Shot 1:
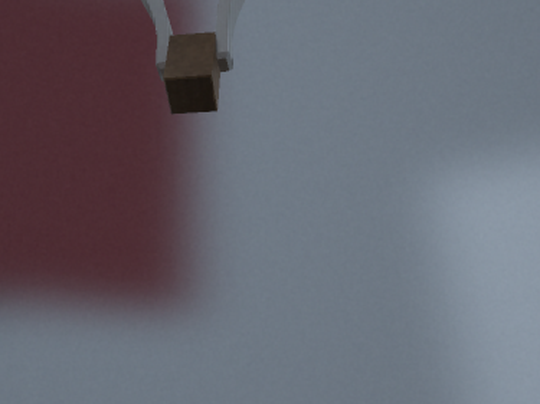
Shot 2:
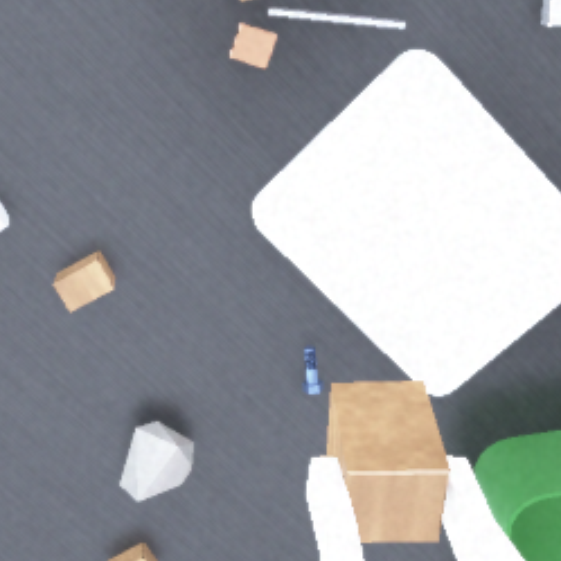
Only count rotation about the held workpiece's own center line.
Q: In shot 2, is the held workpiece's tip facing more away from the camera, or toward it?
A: Away
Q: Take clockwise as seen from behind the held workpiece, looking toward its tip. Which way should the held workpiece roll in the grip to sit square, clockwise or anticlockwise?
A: Clockwise
